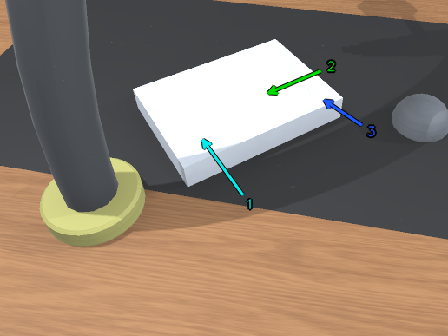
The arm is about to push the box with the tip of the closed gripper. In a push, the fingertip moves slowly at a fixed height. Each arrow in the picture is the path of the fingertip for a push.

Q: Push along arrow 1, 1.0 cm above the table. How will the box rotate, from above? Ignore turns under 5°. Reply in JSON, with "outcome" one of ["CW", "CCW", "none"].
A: {"outcome": "CW"}
